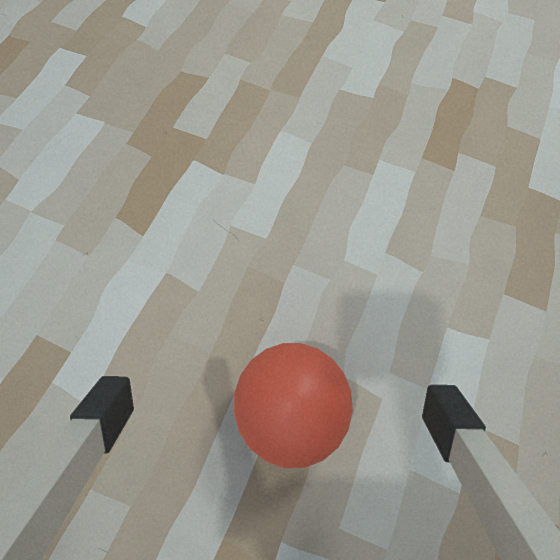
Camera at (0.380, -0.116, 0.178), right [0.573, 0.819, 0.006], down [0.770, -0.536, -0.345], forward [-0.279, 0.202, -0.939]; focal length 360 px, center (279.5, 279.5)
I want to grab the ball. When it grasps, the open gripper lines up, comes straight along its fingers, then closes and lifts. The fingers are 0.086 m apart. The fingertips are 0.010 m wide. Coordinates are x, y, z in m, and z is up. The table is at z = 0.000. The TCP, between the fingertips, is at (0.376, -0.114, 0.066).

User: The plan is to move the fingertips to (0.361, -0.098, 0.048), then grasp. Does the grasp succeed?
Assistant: No

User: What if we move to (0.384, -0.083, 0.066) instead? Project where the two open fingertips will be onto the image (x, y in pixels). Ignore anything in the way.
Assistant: (233, 353) and (513, 361)
